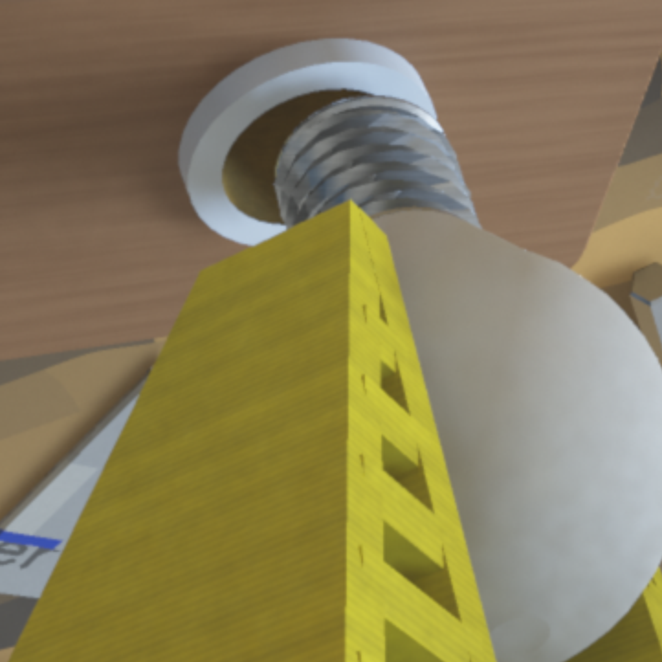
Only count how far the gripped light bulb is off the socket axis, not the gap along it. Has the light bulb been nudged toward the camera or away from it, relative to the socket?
Toward it

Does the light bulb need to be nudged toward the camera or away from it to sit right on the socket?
Away from it

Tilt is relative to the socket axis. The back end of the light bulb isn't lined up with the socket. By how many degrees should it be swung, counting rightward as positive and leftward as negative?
+4°

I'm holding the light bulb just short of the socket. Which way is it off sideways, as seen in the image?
Right.

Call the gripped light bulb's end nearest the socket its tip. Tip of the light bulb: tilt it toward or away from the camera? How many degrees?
Toward, 10°

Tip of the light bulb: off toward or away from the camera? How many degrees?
Away, 10°
